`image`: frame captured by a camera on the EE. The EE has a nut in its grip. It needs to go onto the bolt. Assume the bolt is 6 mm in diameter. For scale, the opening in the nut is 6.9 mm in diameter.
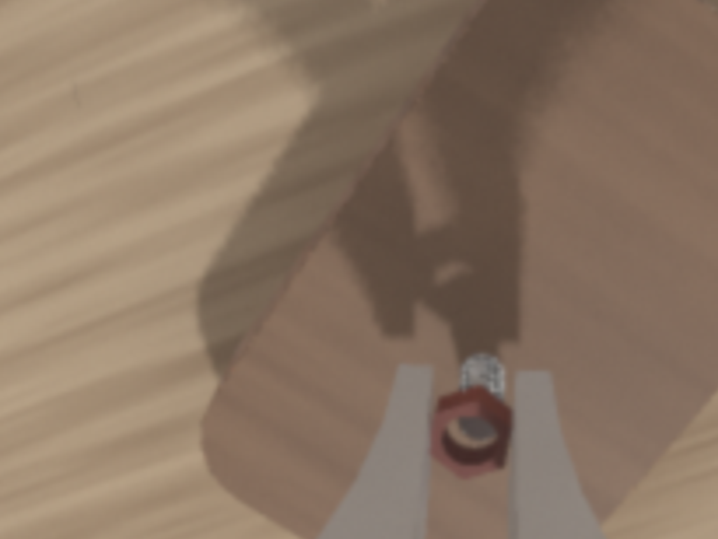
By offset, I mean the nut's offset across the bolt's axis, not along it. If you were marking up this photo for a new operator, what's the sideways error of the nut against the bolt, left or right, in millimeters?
Left, 0.8 mm

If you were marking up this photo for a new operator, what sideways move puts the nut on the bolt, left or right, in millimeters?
Right, 0.8 mm
